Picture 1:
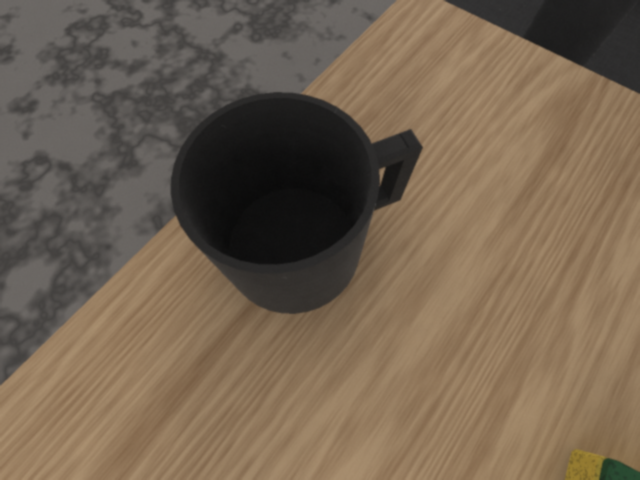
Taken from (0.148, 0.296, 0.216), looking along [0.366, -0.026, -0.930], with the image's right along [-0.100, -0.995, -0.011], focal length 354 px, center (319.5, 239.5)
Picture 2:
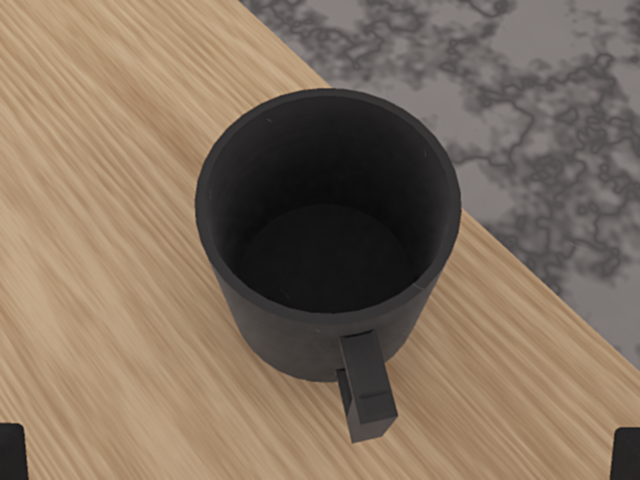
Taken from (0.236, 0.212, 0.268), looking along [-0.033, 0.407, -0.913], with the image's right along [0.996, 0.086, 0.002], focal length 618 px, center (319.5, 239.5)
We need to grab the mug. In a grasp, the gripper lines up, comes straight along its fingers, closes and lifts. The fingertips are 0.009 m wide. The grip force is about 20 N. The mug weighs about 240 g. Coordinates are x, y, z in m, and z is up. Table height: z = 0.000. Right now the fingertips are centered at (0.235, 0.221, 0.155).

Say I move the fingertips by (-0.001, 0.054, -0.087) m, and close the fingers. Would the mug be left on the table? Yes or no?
No

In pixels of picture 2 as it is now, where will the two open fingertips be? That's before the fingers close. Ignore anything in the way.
(179, 308) and (478, 309)

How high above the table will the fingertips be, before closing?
0.068 m

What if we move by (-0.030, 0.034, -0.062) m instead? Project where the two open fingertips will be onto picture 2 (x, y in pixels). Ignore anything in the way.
(51, 338) and (400, 341)
